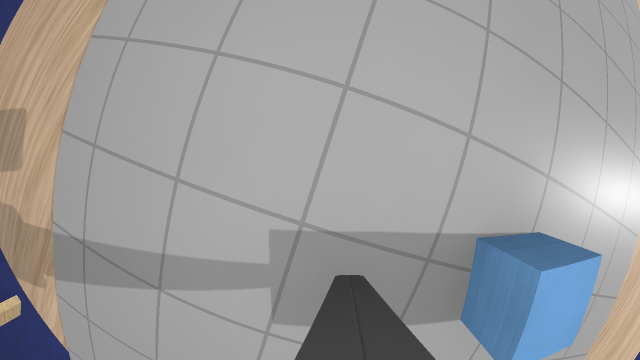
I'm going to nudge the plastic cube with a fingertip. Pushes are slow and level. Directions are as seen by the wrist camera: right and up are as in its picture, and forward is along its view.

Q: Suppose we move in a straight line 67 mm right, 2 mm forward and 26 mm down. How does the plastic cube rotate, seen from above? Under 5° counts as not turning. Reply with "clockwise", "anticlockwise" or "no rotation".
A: anticlockwise

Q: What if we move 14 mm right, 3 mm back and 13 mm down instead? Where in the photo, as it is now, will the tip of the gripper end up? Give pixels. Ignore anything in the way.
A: (391, 317)

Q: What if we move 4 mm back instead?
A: (349, 285)

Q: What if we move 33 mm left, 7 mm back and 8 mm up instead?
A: (239, 263)
